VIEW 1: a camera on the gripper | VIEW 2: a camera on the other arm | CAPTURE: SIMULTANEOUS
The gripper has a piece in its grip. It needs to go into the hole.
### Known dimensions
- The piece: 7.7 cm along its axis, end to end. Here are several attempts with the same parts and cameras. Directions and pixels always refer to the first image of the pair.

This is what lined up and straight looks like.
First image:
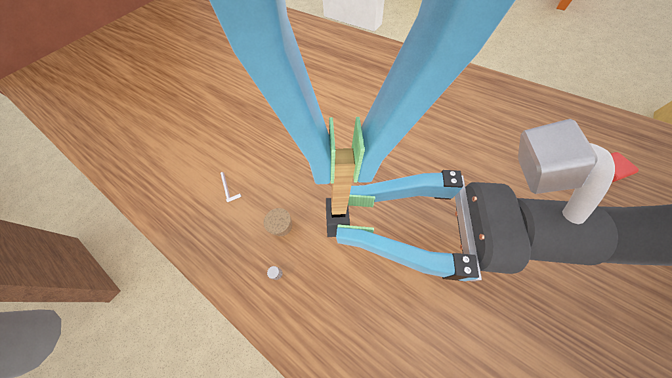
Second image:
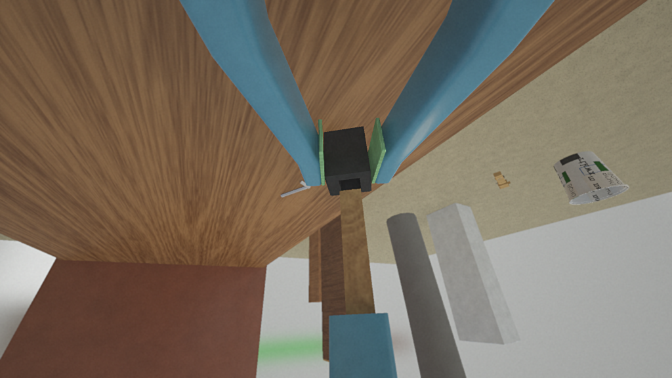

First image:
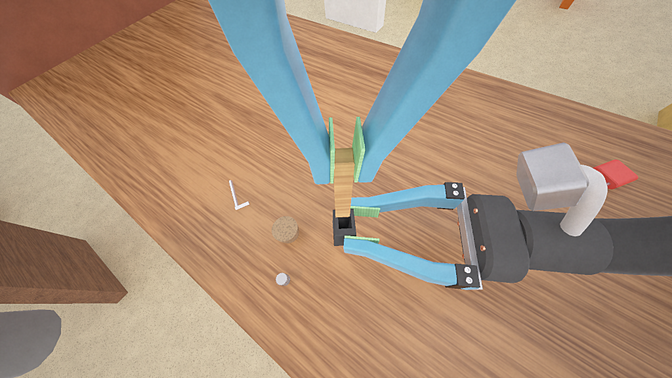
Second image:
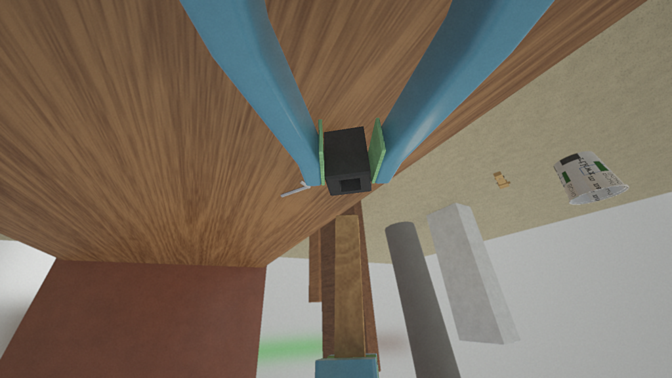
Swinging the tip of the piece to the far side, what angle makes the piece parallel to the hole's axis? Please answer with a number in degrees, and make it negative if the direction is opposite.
2

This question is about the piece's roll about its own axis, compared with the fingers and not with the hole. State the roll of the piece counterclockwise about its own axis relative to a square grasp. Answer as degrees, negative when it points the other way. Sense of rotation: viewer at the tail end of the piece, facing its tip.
-1

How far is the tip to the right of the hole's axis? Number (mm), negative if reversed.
-4.1
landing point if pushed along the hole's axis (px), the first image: [341, 219]
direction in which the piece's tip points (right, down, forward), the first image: [0.02, 0.50, 0.86]
